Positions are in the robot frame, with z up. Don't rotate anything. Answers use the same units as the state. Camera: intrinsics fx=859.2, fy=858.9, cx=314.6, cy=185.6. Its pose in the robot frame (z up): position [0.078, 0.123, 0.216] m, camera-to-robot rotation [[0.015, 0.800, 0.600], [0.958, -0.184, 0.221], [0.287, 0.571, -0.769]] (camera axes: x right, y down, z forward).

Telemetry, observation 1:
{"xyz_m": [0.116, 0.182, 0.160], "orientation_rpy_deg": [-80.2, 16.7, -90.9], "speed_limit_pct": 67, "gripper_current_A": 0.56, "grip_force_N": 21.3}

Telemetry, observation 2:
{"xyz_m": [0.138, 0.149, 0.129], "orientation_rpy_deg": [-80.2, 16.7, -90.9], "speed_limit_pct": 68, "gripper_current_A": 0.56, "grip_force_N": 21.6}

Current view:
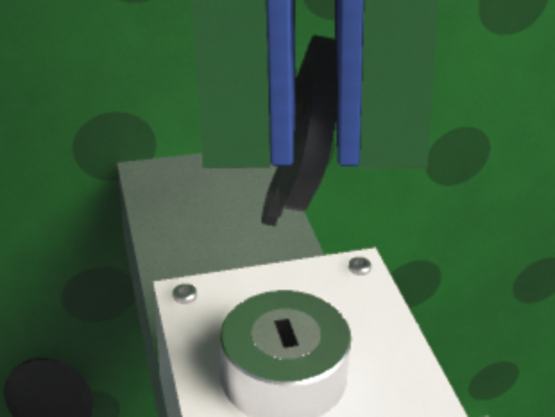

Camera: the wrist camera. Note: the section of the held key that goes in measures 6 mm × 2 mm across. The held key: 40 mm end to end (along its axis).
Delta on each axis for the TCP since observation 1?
[0.022, -0.033, -0.031]
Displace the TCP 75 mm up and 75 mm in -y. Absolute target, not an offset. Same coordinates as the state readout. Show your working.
Now at [0.138, 0.149, 0.129]
Move by [0.000, -0.075, 0.075]
x: 0.138 + 0.000 = 0.138
y: 0.149 - 0.075 = 0.074
z: 0.129 + 0.075 = 0.204
Answer: [0.138, 0.074, 0.204]
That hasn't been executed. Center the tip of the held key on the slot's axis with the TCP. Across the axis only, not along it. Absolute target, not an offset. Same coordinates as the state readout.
[0.138, 0.152, 0.132]
